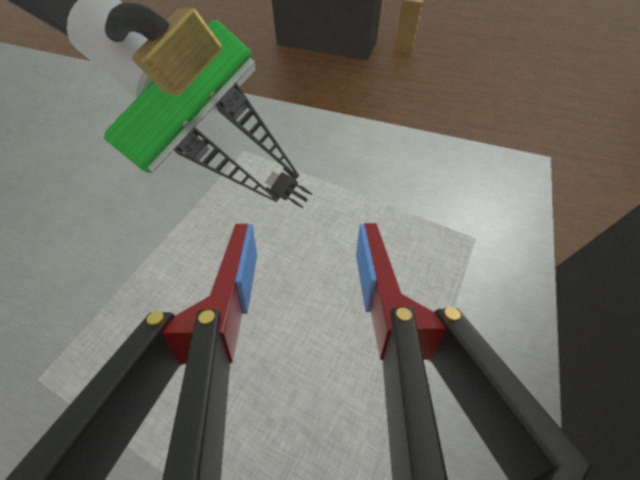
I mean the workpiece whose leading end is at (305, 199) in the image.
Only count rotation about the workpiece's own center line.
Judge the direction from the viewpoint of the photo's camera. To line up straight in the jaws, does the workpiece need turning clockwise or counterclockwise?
clockwise
